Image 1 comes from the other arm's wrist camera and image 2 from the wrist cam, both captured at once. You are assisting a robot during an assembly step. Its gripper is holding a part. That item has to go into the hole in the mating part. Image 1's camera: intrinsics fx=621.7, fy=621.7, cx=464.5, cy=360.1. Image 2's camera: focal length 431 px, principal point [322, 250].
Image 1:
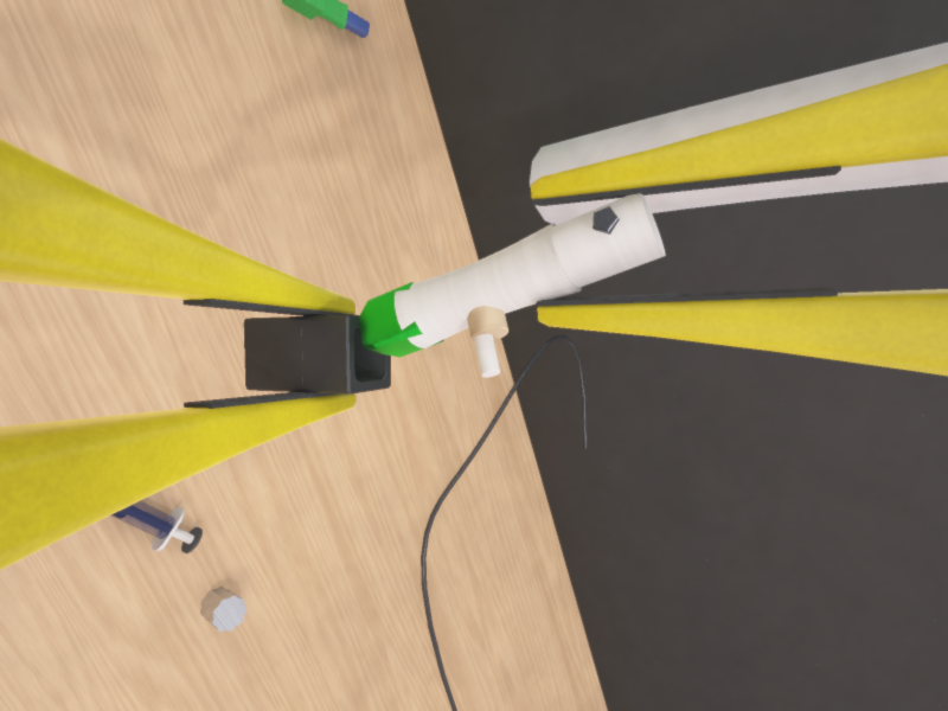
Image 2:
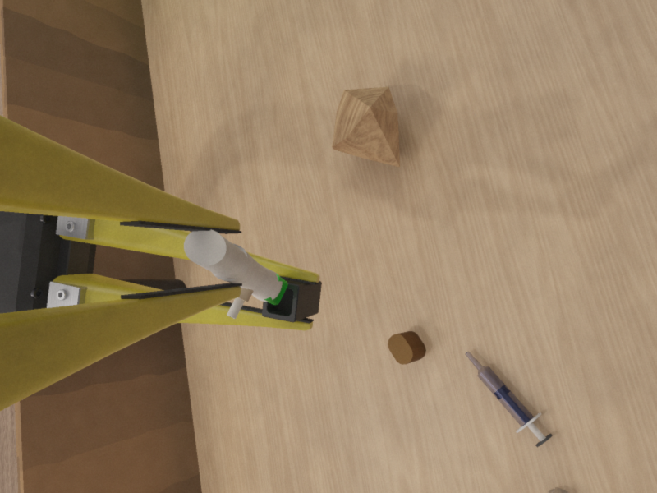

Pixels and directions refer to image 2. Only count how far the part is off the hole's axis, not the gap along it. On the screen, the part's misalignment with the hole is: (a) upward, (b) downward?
(a) upward

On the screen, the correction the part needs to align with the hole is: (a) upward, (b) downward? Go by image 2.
(b) downward

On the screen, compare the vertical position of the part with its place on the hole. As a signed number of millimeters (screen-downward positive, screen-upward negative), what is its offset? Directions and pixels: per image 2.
-4.1 mm

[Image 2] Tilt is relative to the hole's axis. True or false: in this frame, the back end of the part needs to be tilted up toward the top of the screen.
False

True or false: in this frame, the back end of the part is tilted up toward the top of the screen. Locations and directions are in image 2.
True

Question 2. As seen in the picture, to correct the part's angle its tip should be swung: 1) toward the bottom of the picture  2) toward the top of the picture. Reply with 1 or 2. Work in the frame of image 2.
2

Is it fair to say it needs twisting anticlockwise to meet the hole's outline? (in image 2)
Yes

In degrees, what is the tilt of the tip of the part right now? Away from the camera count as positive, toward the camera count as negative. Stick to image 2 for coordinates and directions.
+8°

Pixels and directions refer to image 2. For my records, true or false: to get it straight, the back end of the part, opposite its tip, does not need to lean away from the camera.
False

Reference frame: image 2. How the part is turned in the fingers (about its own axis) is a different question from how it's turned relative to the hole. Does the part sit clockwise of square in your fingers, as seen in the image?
Yes

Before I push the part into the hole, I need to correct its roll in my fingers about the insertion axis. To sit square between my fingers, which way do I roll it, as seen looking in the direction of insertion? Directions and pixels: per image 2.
Counterclockwise
